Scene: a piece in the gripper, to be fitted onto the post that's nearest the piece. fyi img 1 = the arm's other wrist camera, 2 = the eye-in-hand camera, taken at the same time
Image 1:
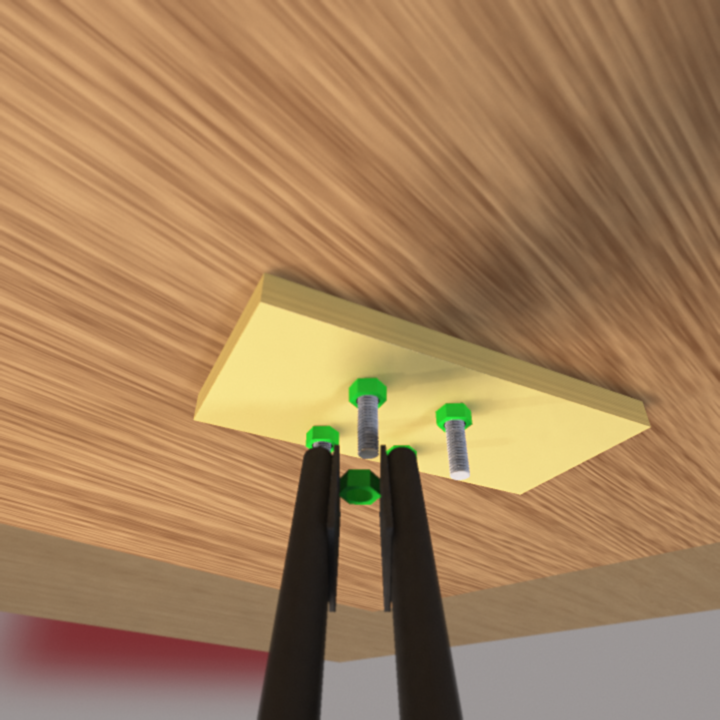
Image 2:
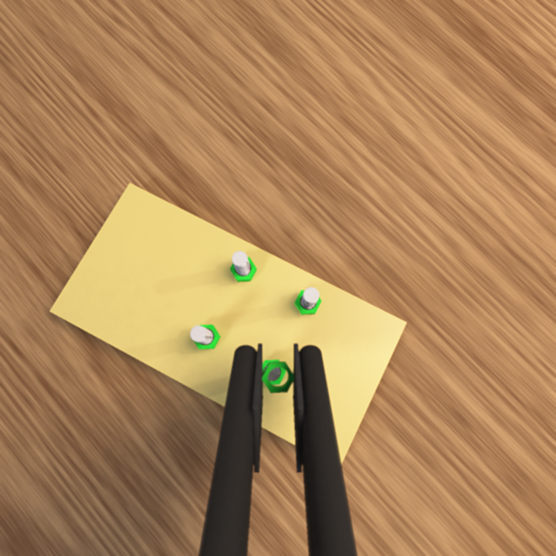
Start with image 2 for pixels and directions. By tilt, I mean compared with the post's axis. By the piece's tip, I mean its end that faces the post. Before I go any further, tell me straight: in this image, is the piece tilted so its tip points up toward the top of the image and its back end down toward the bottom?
Yes
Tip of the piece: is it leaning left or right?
Left.
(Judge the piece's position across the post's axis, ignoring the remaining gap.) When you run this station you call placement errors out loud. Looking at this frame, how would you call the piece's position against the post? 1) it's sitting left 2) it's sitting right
2
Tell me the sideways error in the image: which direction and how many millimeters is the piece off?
Right, 2 mm
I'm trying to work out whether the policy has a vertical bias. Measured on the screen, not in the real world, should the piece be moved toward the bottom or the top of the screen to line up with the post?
Top
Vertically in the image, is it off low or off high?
Low
